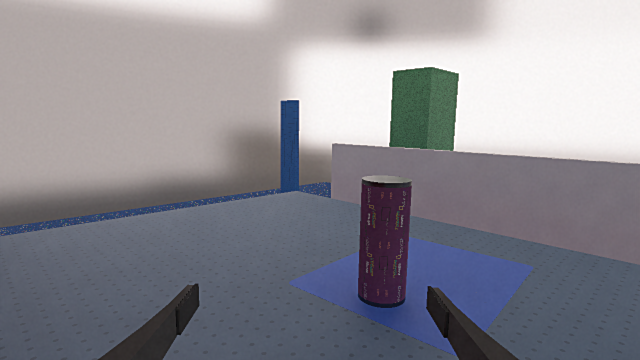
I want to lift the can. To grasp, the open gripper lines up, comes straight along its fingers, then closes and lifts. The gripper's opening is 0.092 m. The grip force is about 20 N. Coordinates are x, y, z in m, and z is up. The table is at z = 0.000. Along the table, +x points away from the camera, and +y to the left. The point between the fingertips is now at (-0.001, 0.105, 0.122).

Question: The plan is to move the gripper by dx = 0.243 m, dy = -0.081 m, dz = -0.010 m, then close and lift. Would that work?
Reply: Yes

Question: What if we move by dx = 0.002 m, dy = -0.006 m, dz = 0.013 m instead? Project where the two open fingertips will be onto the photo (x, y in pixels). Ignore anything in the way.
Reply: (213, 261) and (441, 264)

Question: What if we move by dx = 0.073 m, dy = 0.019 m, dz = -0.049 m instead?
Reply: (210, 312) and (357, 314)

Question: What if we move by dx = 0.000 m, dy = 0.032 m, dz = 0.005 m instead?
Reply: (118, 282) and (347, 285)

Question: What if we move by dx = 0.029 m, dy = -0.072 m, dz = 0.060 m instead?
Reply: (372, 145) and (571, 148)

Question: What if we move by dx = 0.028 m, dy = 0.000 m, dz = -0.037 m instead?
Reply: (220, 338) and (405, 340)

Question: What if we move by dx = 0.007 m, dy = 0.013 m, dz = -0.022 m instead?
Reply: (176, 333) and (388, 335)

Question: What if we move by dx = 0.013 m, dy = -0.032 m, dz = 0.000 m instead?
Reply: (280, 282) and (489, 284)
